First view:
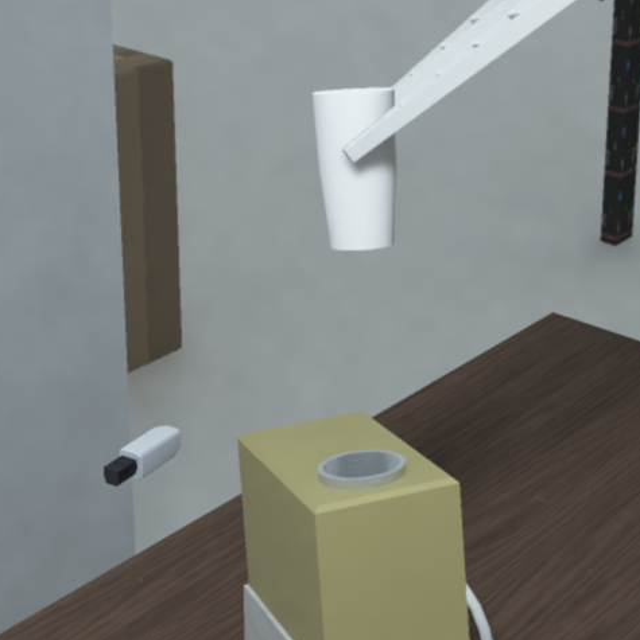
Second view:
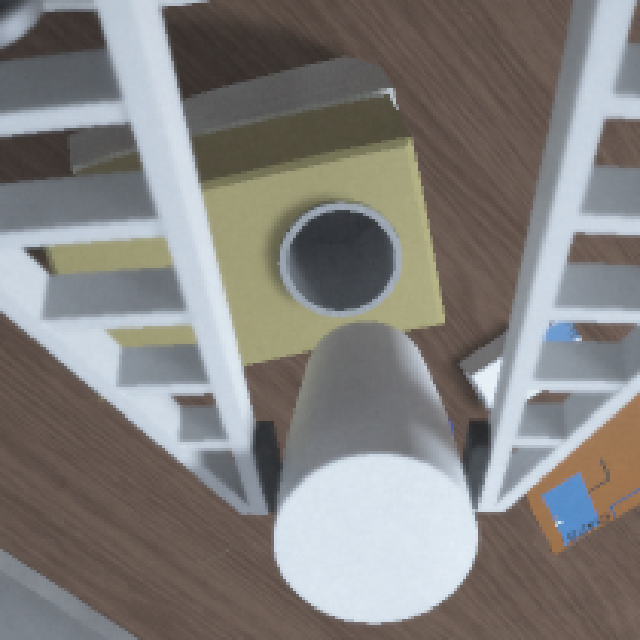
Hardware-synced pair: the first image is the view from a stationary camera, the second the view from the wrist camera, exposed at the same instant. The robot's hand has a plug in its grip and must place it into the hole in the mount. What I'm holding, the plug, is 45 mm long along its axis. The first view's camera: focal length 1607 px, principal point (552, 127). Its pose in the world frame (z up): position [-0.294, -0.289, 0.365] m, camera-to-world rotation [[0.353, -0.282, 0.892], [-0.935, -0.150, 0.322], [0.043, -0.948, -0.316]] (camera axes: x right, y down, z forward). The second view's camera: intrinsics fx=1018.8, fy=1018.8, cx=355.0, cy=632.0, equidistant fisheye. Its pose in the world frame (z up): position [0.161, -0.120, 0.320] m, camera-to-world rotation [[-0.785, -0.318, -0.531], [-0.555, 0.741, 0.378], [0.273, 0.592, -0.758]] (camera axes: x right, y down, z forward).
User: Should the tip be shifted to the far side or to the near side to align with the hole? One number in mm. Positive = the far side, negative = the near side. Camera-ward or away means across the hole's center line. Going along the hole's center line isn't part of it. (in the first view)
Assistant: 0
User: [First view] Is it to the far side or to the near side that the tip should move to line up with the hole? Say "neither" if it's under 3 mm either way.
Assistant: neither
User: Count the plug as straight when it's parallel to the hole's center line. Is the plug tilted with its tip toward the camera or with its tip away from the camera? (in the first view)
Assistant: It's tilted 2.7° with its tip toward the camera.
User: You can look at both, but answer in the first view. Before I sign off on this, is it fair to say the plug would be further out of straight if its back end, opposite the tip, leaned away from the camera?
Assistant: Yes
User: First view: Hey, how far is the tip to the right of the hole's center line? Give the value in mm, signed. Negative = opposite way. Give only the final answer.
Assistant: 5
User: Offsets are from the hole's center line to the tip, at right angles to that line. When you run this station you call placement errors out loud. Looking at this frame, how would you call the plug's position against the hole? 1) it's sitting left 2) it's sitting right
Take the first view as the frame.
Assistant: 2
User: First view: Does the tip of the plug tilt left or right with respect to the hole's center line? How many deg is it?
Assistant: 0.6° left
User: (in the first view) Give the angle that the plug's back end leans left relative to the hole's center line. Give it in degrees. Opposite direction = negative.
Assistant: -0.6
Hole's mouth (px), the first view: (361, 464)
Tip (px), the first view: (362, 245)
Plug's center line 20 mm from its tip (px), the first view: (358, 176)
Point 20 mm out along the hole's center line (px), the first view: (356, 398)
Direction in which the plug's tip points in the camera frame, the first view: [0.05, 1.00, 0.08]
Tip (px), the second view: (365, 375)
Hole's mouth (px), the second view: (341, 261)
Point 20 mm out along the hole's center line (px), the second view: (346, 295)
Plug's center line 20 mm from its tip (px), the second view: (369, 438)
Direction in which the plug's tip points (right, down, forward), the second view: [-0.02, -0.64, 0.77]
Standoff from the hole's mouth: 65 mm
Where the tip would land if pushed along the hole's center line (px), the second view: (342, 240)
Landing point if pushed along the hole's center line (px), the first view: (377, 462)
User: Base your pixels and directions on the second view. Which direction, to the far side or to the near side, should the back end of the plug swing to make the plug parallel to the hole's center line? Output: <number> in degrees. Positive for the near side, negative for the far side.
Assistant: -1.3
